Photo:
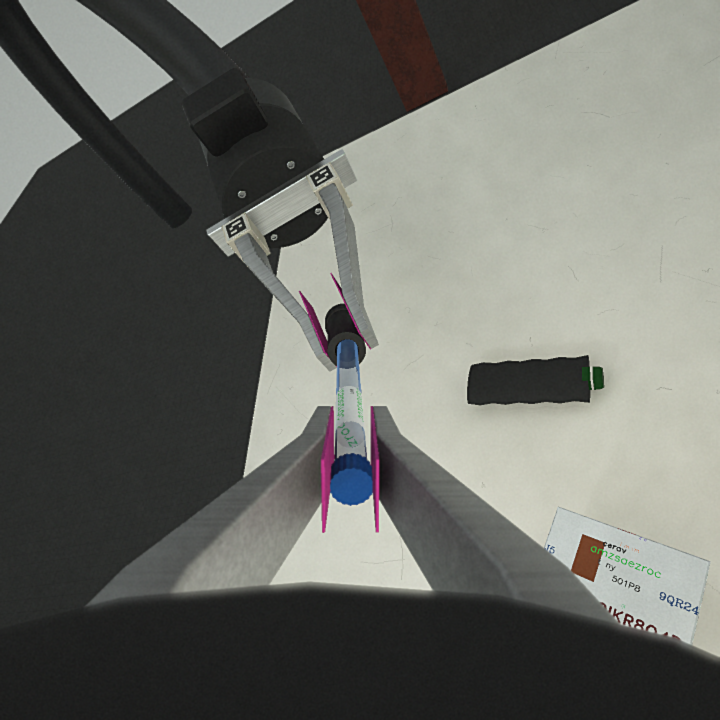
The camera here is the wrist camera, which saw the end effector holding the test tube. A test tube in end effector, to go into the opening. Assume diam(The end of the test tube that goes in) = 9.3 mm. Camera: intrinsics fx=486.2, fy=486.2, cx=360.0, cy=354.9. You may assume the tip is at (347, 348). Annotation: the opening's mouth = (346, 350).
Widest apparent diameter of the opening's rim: 24 px
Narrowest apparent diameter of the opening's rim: 23 px
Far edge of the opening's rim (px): (348, 361)
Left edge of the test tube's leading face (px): (338, 349)
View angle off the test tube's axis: 20°
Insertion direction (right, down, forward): [-0.07, -0.31, 0.95]
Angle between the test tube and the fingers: 12°
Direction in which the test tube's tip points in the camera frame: [-0.04, -0.36, 0.93]
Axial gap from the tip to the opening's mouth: 9 mm
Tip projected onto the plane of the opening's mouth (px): (346, 342)
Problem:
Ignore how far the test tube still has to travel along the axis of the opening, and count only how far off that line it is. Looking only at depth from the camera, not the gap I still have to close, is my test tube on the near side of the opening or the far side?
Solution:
It's on the near side.
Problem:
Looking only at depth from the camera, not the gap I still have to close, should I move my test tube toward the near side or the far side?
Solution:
Toward the far side.
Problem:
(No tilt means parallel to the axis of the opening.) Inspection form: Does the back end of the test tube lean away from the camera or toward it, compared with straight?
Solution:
The back end leans 3° away from the camera.
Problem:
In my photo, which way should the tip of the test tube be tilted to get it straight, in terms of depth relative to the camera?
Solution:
Away from the camera
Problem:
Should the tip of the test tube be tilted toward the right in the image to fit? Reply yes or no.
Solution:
no
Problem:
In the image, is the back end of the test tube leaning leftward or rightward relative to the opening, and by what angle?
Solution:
Leftward, 2°
